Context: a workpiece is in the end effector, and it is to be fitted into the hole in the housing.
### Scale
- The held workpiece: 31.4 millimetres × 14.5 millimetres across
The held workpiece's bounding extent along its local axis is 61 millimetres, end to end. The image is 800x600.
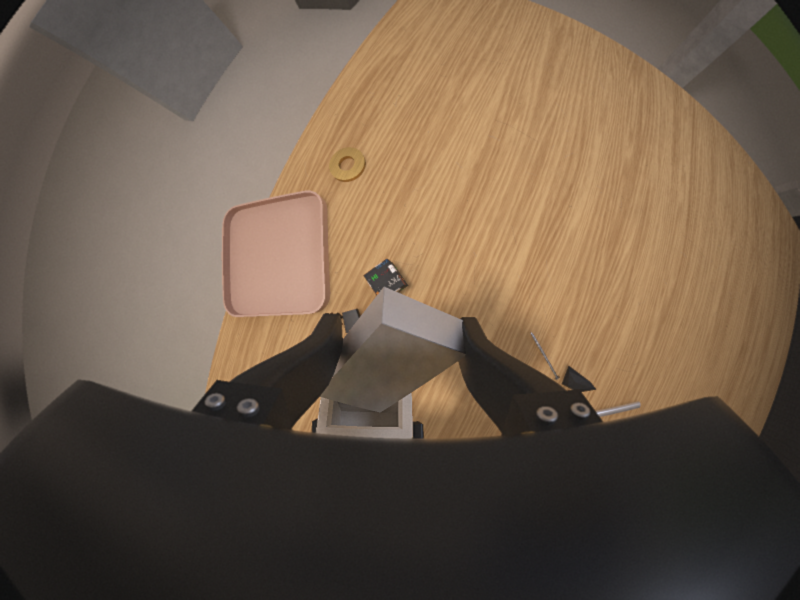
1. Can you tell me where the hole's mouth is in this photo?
(364, 409)
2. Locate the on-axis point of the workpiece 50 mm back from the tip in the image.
(408, 338)
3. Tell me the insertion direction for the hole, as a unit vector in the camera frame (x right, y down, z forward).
[-0.02, 0.67, 0.74]
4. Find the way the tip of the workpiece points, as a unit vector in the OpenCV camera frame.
[-0.51, 0.58, 0.64]
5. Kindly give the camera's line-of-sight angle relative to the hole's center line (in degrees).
21°
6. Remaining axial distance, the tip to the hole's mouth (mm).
16 mm
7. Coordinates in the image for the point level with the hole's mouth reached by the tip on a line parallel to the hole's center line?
(354, 403)
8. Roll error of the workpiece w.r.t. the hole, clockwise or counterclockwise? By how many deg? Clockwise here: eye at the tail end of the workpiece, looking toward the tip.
Clockwise, 1°
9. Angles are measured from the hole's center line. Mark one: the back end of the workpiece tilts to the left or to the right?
right
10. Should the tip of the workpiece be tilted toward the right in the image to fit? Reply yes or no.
yes
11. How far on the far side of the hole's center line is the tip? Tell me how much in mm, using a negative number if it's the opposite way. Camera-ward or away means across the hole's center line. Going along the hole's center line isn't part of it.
5
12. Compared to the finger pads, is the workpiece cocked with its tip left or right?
Left
